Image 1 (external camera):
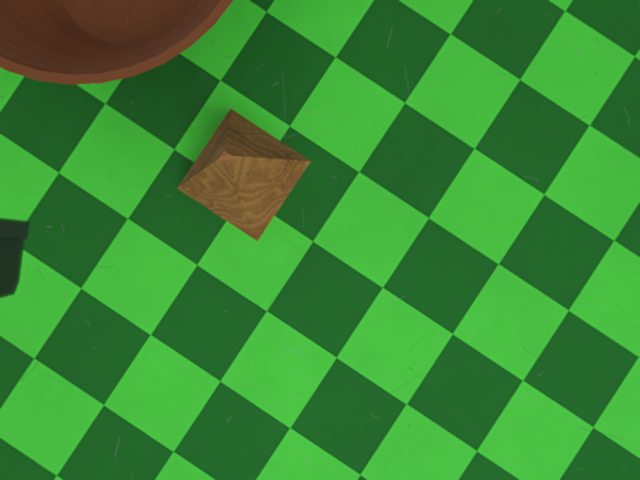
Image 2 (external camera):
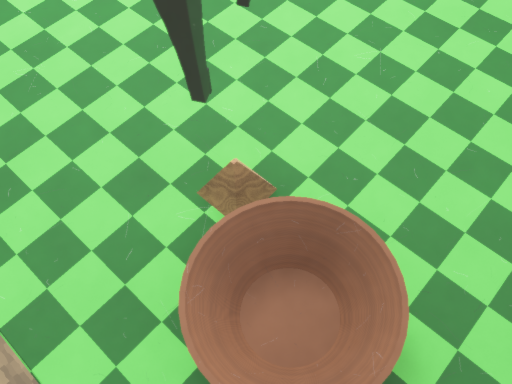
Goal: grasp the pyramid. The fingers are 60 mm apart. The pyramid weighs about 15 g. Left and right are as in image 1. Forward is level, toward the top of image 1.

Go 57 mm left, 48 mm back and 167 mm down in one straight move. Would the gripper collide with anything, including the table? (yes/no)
yes
